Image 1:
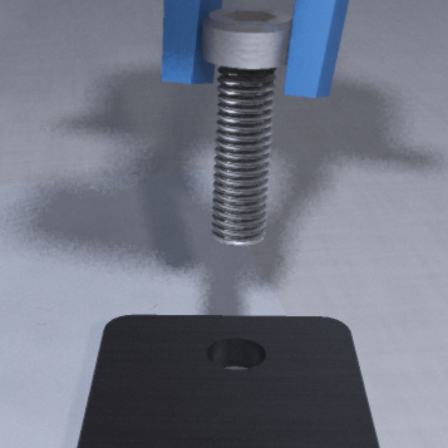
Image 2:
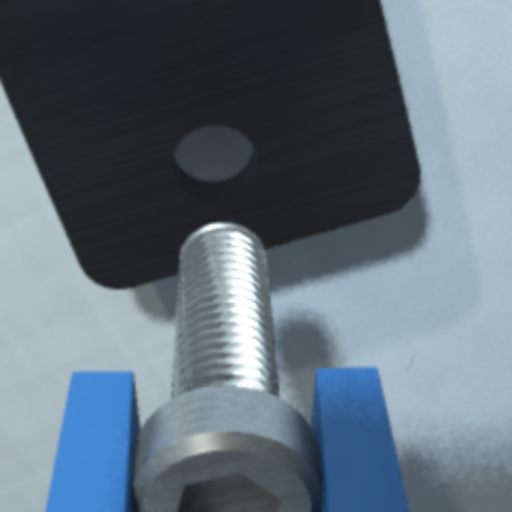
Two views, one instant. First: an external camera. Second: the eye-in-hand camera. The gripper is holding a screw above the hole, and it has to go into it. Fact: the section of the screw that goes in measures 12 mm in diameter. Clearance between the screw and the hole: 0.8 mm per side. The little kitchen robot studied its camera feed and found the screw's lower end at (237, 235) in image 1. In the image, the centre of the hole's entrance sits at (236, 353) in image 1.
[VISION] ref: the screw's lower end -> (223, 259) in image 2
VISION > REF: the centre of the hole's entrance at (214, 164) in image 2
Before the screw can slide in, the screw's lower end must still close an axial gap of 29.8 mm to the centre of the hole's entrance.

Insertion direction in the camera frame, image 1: [0.03, 0.92, 0.40]
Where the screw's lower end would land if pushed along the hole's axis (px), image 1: (236, 353)
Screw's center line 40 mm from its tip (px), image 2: (226, 461)
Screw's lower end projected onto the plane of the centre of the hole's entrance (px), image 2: (213, 164)
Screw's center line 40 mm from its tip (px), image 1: (247, 53)
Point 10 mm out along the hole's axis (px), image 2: (217, 192)
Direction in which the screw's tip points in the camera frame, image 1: [-0.01, 0.91, 0.41]
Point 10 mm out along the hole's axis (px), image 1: (236, 315)
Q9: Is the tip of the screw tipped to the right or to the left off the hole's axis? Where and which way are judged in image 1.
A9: Left
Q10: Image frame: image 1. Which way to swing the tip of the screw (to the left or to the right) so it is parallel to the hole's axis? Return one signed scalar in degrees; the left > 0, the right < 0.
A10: -2
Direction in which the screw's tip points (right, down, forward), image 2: [-0.01, -0.54, 0.84]
